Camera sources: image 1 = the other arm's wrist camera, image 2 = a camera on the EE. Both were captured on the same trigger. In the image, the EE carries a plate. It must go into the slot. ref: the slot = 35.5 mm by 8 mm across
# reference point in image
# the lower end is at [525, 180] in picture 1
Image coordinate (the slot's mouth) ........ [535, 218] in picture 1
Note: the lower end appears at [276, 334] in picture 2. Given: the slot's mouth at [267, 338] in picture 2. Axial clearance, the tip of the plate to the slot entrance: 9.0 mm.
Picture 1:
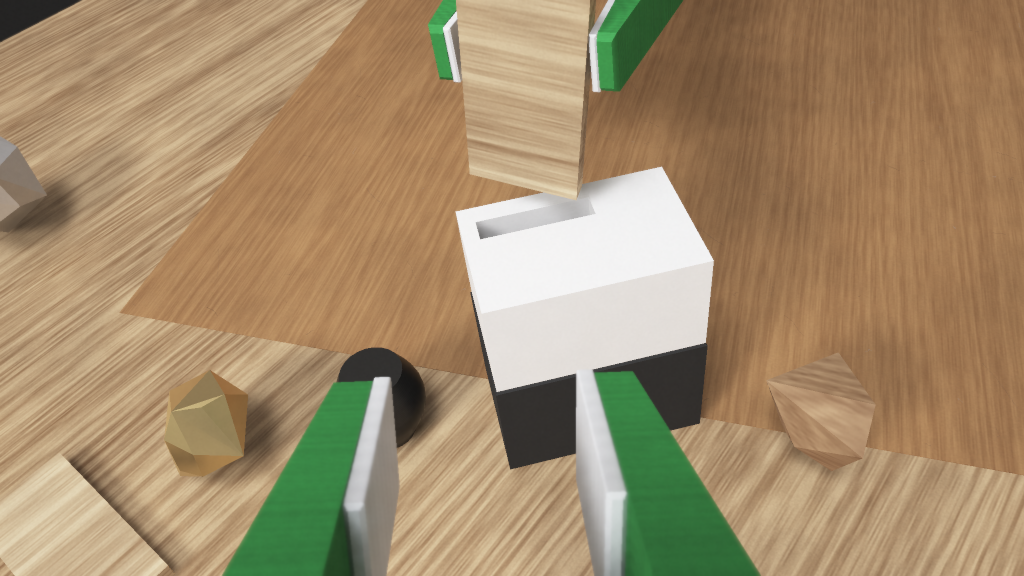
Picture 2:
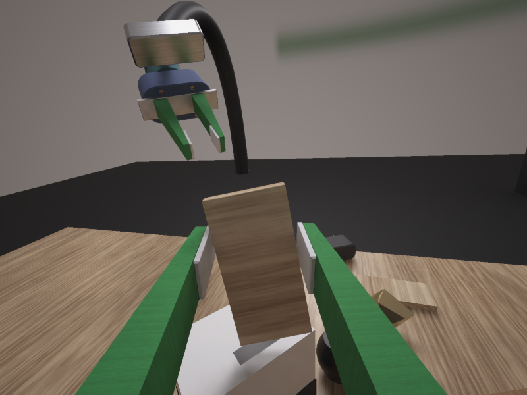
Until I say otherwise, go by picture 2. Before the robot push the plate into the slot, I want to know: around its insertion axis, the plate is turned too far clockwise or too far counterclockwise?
Too far clockwise

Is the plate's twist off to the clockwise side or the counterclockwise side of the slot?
clockwise

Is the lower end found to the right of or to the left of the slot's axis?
Right

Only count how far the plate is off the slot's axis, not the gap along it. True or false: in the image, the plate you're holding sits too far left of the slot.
False

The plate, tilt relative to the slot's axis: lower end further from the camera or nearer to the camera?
Nearer

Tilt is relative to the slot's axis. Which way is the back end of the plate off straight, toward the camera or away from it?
Away from the camera, by 6°.

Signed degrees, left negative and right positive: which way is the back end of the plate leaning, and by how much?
-7°

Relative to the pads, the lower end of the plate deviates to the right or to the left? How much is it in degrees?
Right, 10°

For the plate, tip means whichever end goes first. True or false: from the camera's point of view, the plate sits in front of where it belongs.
True

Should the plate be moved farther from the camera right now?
Yes

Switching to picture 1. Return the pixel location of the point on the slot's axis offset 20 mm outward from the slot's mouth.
[529, 165]

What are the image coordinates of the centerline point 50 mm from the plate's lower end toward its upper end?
[525, 44]

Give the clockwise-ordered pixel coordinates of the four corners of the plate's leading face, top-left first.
[476, 161], [582, 186], [576, 200], [469, 174]

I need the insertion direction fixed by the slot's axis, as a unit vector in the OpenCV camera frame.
[0.10, 0.69, 0.72]

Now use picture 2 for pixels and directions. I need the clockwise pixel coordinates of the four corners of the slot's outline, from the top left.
[232, 352], [289, 316], [299, 325], [240, 365]

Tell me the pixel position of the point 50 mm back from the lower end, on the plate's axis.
[254, 237]

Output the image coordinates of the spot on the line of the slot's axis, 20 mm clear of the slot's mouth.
[264, 307]

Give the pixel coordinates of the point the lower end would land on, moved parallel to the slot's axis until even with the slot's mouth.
[276, 348]

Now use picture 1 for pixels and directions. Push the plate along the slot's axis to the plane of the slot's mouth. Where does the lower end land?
[528, 203]
